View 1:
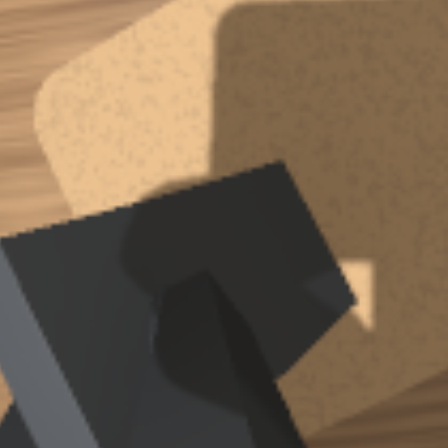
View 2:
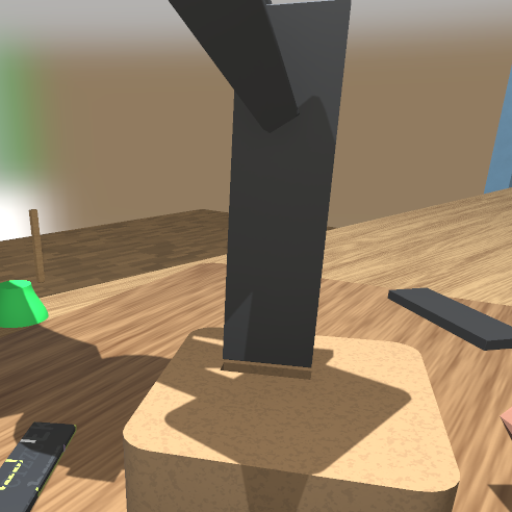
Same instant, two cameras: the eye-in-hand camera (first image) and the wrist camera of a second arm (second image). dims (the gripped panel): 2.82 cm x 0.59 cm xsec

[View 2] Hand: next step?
Tilt the gripped panel's back end 3° closer to the camera, pivoting on its tip. Move the gripped panel 1 mm farther from the camera. Then guide it straight in.
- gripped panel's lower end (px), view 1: (305, 238)
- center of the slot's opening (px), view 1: (304, 240)
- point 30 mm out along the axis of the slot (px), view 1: (264, 265)
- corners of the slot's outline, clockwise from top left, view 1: (250, 178), (283, 159), (358, 302), (324, 320)
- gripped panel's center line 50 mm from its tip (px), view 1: (211, 293)
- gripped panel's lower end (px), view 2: (267, 360)
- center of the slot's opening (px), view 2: (265, 370)
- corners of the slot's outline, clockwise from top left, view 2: (223, 362), (311, 371), (310, 379), (219, 370)
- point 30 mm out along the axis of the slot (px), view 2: (271, 282)
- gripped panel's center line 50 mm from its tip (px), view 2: (279, 199)
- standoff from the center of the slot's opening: 4 mm
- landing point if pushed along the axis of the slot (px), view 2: (266, 372)
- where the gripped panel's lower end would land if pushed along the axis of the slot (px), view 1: (309, 235)

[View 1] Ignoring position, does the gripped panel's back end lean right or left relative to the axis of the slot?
left

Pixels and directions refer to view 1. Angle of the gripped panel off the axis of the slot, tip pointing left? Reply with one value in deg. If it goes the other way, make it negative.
-3

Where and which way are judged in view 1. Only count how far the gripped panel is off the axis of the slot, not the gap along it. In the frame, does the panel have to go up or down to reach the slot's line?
It has to go down in the frame.
